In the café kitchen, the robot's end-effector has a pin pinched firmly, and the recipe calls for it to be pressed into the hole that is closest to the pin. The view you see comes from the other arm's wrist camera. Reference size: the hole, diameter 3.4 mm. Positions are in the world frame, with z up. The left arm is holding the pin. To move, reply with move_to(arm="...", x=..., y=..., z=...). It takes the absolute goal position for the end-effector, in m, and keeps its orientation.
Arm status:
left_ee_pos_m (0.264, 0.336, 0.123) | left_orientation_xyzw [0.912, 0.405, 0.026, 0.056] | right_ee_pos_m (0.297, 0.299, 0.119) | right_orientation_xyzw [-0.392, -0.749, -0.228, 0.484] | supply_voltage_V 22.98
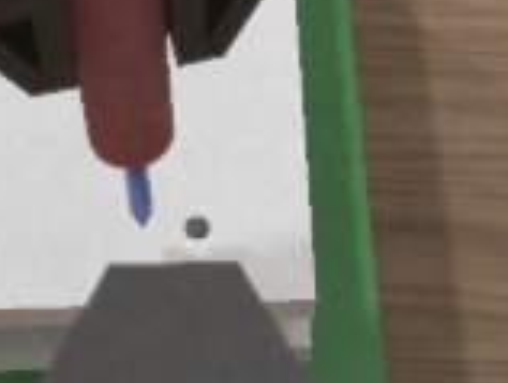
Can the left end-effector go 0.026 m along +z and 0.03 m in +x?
move_to(arm="left", x=0.294, y=0.336, z=0.149)
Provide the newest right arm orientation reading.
[-0.392, -0.749, -0.228, 0.484]
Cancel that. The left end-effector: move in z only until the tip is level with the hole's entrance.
move_to(arm="left", x=0.264, y=0.336, z=0.118)
